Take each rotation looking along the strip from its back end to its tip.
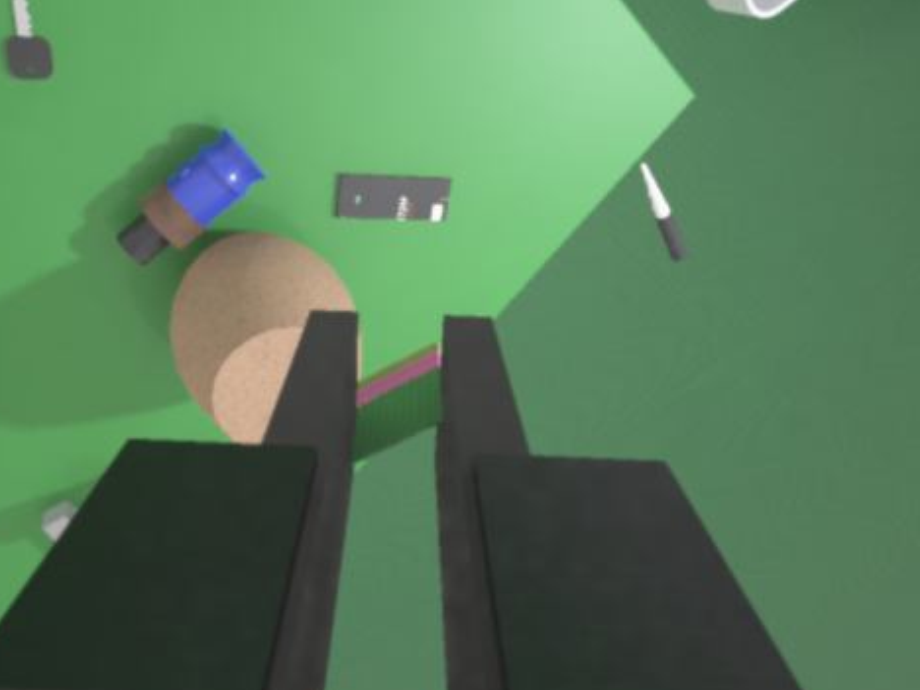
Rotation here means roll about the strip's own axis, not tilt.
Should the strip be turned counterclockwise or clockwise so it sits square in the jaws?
Clockwise
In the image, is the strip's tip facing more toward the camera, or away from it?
Away
